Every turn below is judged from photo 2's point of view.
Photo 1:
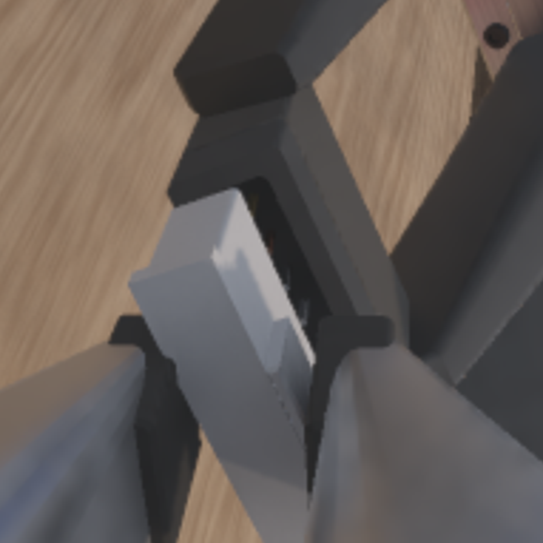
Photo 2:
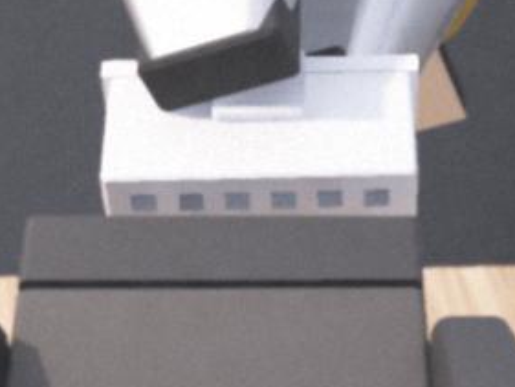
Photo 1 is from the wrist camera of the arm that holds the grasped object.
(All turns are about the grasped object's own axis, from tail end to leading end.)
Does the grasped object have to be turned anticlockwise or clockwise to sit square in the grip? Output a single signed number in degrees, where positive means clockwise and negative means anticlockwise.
-19.4

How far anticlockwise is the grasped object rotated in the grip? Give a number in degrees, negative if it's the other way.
-19.4
